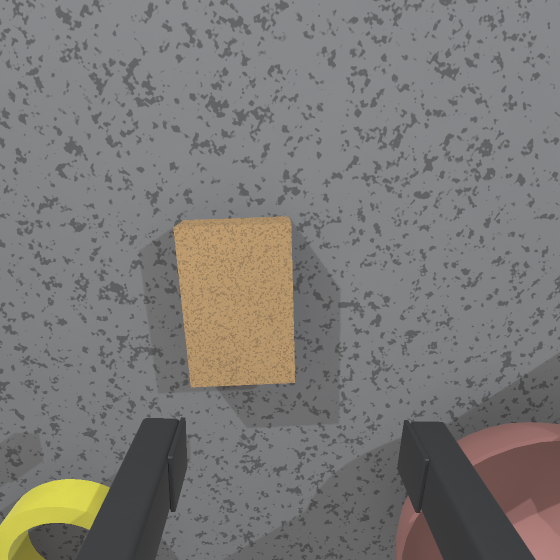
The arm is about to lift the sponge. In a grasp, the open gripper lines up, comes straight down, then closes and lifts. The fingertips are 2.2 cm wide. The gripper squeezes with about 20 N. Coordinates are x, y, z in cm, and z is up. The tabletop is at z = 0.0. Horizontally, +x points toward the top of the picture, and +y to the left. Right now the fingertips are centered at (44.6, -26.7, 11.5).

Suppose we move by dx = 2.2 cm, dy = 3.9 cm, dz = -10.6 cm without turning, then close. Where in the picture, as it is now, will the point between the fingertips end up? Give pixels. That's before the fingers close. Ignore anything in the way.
(219, 295)

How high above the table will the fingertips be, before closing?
0.9 cm

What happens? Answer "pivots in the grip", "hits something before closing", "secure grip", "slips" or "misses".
hits something before closing
